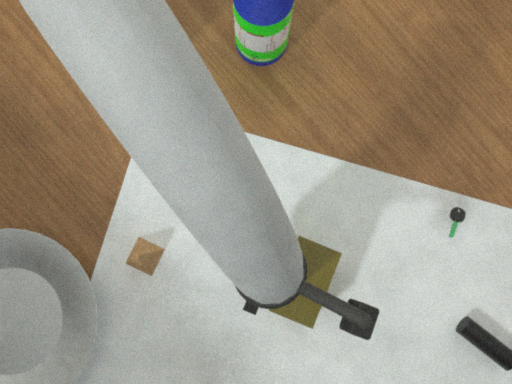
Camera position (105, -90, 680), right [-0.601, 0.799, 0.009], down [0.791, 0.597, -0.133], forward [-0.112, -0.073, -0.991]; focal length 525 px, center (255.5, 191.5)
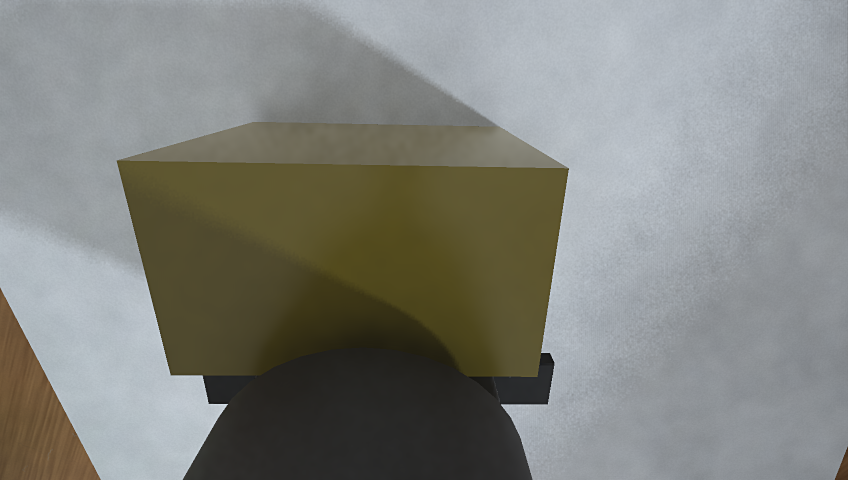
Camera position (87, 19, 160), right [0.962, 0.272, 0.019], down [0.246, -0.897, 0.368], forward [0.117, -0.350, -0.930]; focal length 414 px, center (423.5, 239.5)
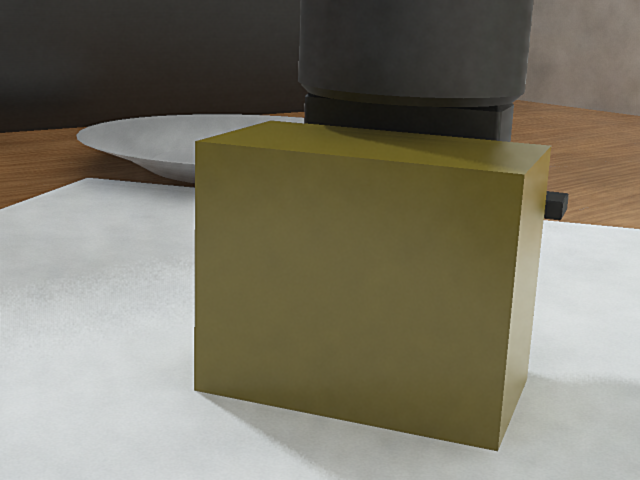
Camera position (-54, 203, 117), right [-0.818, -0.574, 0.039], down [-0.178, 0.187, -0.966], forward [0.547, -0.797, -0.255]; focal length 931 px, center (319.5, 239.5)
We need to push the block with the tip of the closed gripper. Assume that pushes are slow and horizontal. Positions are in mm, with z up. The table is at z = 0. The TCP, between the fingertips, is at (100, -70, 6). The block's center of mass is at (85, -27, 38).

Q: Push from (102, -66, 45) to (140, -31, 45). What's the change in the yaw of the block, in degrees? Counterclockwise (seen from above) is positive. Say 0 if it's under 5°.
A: 13
